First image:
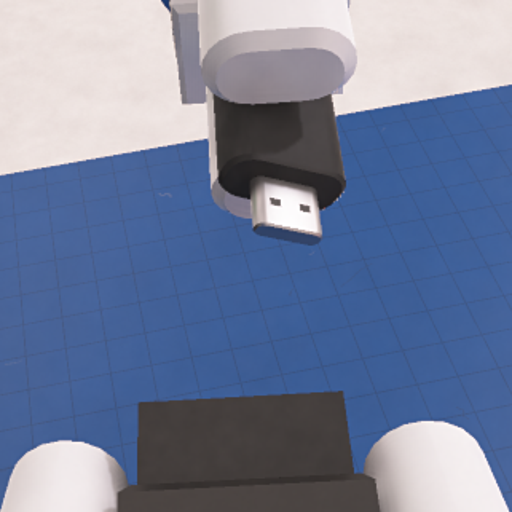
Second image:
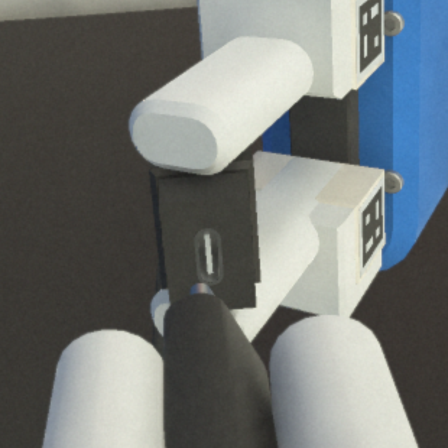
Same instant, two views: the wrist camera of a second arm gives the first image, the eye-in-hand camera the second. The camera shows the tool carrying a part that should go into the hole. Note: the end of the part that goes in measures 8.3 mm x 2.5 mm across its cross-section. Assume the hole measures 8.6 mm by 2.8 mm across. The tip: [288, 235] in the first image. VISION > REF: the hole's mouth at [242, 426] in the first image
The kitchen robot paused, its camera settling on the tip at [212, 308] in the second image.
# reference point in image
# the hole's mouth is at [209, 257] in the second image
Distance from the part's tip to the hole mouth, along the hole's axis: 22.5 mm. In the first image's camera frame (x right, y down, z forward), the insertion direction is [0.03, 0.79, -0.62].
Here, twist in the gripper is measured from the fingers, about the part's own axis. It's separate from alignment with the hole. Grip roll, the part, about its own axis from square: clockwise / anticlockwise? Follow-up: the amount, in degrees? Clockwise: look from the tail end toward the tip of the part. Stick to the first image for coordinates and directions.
24° anticlockwise

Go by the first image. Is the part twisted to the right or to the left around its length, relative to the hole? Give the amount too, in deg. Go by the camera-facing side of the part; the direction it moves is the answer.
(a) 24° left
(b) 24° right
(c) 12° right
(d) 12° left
b

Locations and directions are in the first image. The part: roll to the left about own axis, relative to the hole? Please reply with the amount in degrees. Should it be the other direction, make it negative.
-24

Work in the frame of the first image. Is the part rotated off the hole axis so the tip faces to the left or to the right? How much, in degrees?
0°

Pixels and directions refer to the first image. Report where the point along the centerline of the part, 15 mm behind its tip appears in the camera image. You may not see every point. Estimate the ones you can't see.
[277, 134]

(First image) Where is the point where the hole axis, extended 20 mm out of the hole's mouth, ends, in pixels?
[231, 256]

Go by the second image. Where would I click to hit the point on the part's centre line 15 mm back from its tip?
[219, 392]

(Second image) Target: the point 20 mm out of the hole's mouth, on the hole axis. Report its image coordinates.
[216, 340]

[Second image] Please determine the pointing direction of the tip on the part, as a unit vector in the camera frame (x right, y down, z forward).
[0.04, -0.36, 0.93]

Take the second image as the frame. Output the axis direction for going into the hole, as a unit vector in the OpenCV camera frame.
[0.04, -0.36, 0.93]

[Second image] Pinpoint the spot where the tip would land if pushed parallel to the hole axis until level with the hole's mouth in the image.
[204, 218]

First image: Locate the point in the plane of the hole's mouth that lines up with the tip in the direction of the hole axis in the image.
[308, 424]

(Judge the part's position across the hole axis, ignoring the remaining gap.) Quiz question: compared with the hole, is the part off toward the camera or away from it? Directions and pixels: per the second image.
Toward it

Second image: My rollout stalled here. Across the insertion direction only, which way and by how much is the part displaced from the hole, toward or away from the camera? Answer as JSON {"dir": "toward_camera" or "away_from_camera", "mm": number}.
{"dir": "toward_camera", "mm": 6.5}
